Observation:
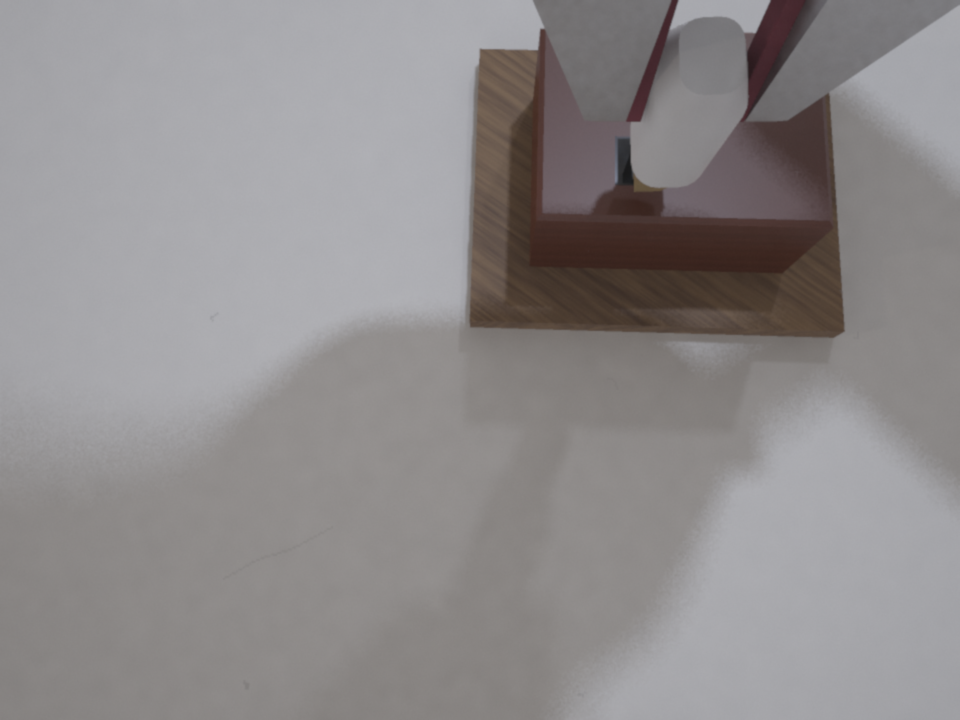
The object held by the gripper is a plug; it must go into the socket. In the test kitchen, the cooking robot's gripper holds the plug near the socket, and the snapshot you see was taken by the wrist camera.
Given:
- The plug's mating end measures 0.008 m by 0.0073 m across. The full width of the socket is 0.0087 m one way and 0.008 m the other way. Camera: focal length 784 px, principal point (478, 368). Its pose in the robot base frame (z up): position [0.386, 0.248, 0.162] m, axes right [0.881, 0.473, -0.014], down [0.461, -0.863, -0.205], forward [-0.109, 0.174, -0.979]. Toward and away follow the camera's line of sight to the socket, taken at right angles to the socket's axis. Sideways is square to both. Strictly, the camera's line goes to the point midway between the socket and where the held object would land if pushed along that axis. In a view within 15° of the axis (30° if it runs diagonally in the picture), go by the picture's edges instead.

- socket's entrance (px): (639, 161)
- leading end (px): (654, 168)
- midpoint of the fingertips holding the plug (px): (683, 111)
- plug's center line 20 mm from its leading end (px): (676, 126)
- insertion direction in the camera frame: [0.01, 0.21, 0.98]
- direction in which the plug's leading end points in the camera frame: [0.07, 0.06, 1.00]
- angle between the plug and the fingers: 16 degrees
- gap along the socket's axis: 0.57 cm
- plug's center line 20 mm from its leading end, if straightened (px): (682, 106)
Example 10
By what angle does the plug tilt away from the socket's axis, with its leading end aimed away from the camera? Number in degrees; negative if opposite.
+9
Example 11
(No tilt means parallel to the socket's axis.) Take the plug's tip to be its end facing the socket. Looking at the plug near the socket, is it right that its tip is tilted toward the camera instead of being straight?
No
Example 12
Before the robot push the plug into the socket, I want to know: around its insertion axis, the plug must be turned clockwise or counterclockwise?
Clockwise
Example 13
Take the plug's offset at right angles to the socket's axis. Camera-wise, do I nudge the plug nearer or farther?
farther
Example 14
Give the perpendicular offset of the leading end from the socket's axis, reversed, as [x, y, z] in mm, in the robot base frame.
[-3.2, 3.1, 0.0]
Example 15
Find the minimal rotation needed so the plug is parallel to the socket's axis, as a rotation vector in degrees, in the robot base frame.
[-9, -1, 0]
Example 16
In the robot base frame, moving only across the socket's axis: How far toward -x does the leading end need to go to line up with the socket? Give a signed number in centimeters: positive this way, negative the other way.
+0.32
